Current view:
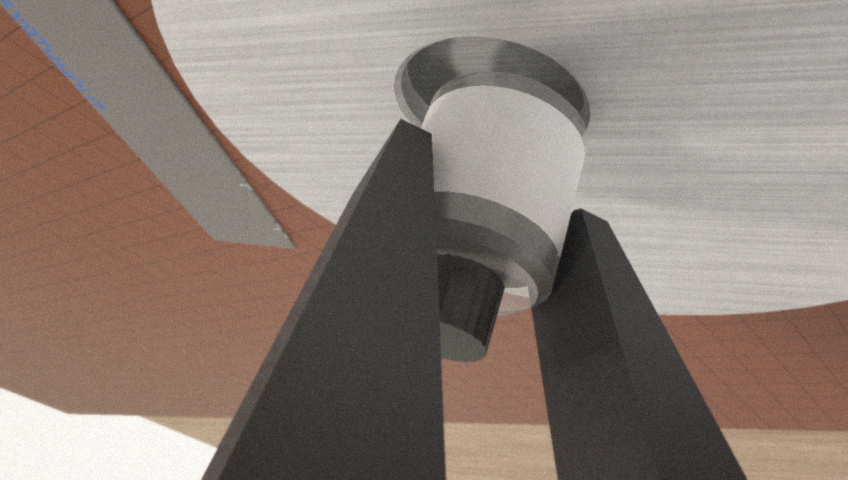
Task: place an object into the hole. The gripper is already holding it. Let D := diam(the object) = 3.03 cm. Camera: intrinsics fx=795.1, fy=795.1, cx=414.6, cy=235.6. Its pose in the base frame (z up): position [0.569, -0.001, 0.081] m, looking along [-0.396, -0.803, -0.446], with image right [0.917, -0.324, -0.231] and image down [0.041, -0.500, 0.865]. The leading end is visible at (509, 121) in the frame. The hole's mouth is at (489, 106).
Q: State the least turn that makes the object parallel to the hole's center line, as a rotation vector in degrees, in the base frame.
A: [3, 3, 0]
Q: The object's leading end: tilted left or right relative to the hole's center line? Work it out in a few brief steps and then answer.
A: Leading end at (509, 121)
30 mm back along its center line: (468, 254)
If it were straight, that would be at (478, 260)
The difference has a component of 11.5 px left
At about 5.82 px/mm, that's 11.5 / 5.82 = 2.0 mm
Its rear end leans asin(2.0 / 30) = 4° that way, so its leading end points right
=> right
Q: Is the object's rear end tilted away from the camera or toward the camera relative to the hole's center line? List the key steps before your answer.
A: Leading end at (509, 121)
30 mm back along its center line: (468, 254)
If it were straight, that would be at (478, 260)
The difference has a component of 2.6 px toward the camera
At about 2.55 px/mm, that's 2.6 / 2.55 = 1.0 mm
Its rear end leans asin(1.0 / 30) = 2° that way, so its leading end points away from the camera
=> toward
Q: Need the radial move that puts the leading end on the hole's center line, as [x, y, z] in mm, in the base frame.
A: [-3.3, 3.2, 0.0]
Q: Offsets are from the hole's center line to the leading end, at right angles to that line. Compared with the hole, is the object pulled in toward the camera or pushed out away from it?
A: Pushed out
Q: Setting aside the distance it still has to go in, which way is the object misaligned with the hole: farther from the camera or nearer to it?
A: Farther
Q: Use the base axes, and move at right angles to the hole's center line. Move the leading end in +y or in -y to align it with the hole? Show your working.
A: Move right ≈ -4.2 mm, along [0.93, -0.37, 0.00]
Move away from the camera ≈ -1.8 mm, along [-0.37, -0.93, 0.00]
y: -4.2 × -0.37 + -1.8 × -0.93 = 3.2 mm
=> +y
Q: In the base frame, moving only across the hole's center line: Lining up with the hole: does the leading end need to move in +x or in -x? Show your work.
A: Move right ≈ -4.2 mm, along [0.93, -0.37, 0.00]
Move away from the camera ≈ -1.8 mm, along [-0.37, -0.93, 0.00]
x: -4.2 × 0.93 + -1.8 × -0.37 = -3.2 mm
=> -x
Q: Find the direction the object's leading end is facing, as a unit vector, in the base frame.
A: [0.05, -0.06, -1.00]
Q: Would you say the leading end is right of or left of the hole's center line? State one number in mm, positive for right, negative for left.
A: +4.2
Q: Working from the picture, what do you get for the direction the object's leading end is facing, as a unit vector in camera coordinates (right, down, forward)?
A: [0.29, -0.83, 0.47]
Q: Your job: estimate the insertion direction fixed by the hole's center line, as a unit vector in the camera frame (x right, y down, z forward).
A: [0.23, -0.86, 0.45]
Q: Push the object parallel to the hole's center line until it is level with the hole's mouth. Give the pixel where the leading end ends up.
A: (510, 116)
